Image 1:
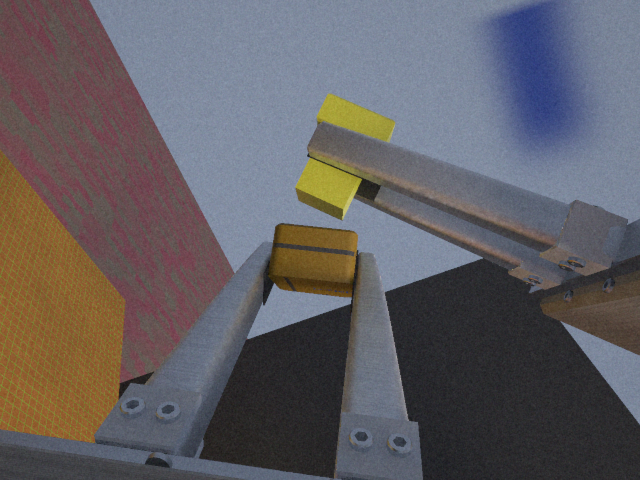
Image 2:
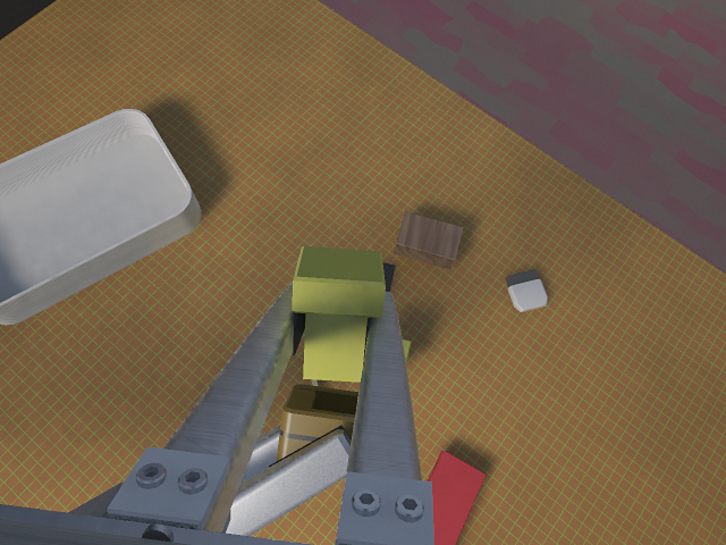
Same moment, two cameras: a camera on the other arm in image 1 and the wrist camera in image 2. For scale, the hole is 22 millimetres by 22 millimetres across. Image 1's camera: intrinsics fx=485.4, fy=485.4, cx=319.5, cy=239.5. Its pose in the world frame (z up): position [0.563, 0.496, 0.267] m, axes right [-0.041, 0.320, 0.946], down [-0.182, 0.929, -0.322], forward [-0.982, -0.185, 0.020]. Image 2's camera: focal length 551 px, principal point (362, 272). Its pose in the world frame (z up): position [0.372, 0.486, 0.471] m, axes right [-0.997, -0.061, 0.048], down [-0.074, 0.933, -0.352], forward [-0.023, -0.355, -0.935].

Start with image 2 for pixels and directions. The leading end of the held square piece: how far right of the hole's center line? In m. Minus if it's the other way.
-0.0056
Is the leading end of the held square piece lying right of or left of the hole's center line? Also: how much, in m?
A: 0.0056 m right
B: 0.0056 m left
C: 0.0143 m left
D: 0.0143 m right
B
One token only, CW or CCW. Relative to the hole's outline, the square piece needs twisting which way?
CW
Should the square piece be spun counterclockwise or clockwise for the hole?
Clockwise
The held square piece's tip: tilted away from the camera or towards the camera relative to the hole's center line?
away
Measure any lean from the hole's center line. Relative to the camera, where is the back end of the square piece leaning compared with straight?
Toward the camera
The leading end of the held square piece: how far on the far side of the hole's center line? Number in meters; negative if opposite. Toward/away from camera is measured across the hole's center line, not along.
+0.0009
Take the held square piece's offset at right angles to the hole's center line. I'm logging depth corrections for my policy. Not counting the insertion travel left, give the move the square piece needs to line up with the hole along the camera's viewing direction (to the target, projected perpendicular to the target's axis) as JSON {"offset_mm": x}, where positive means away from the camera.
{"offset_mm": -0.9}
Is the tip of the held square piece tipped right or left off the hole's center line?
right
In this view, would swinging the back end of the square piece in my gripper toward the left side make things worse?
Yes
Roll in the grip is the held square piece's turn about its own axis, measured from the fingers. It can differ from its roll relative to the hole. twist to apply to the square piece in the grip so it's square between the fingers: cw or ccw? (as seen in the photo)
cw
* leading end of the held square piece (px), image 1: (319, 204)
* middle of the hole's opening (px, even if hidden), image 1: (318, 239)
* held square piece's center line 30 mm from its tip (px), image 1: (351, 140)
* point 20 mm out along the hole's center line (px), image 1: (324, 193)
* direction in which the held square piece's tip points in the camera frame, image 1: [-0.43, 0.89, -0.15]
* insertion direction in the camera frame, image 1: [-0.12, 0.96, -0.24]
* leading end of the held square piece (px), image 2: (334, 364)
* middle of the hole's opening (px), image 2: (344, 402)
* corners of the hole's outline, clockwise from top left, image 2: (316, 388), (374, 396), (375, 417), (311, 408)
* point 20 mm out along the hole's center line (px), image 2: (352, 347)
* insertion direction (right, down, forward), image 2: [-0.14, 0.99, 0.08]
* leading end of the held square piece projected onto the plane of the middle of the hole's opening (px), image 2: (329, 399)
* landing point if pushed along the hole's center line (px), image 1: (315, 235)
